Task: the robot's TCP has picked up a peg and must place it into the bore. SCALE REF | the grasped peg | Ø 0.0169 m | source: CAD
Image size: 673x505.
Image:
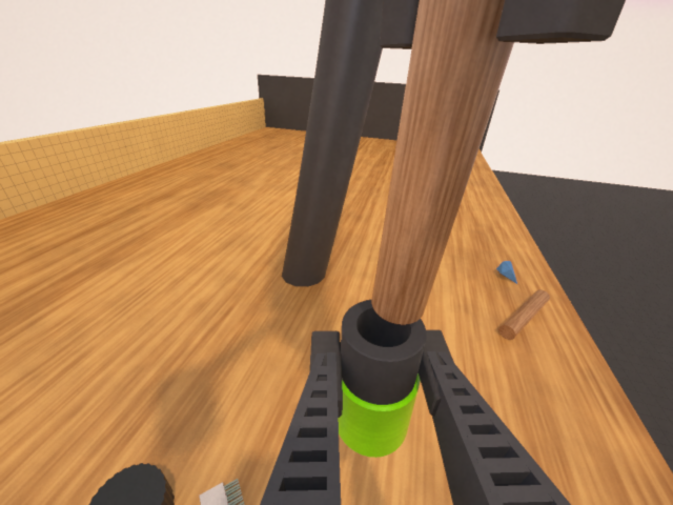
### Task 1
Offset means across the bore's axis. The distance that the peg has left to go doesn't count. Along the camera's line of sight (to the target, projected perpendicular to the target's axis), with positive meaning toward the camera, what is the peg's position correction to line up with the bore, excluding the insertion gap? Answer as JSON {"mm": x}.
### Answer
{"mm": 3.2}

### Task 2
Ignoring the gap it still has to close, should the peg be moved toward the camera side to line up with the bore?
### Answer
Yes

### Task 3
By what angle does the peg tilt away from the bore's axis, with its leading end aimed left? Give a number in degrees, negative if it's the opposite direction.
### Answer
3

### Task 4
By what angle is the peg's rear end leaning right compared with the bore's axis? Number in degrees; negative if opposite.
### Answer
3

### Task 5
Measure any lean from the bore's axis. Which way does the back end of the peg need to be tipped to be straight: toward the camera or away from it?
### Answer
The back end needs to be tipped away from the camera.

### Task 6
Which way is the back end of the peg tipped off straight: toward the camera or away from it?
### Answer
The back end is tipped toward the camera.

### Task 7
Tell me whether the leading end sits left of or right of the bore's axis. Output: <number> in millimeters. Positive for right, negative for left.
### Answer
3.4

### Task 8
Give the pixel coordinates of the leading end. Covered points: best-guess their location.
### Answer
x=397, y=302

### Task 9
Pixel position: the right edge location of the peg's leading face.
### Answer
x=424, y=308

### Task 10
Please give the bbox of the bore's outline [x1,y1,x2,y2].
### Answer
[356, 307, 411, 347]

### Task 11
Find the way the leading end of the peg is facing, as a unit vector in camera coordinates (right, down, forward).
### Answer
[-0.04, 0.78, 0.63]

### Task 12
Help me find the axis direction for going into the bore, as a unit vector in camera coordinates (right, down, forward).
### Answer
[-0.02, 0.85, 0.53]

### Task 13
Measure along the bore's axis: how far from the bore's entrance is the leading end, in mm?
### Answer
7.8 mm

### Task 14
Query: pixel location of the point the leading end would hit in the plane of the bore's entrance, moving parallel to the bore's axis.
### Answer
x=395, y=320
